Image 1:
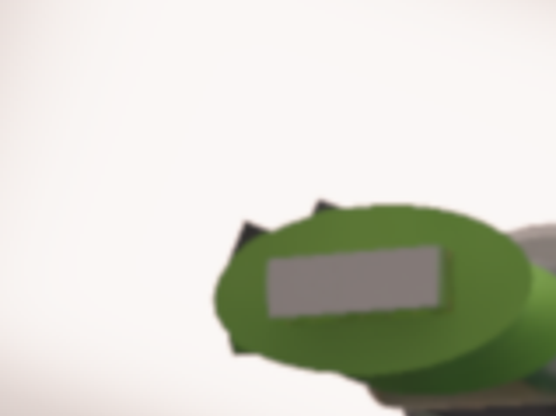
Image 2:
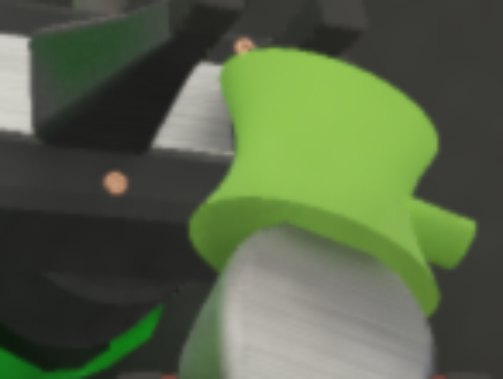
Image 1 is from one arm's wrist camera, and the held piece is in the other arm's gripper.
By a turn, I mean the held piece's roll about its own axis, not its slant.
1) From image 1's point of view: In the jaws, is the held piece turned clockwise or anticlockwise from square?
anticlockwise
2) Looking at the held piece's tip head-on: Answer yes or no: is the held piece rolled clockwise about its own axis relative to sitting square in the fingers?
no
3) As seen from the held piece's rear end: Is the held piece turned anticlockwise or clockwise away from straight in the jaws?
clockwise
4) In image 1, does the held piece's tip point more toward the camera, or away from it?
toward
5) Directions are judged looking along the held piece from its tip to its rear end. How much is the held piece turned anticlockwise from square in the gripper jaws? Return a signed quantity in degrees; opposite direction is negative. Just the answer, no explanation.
25
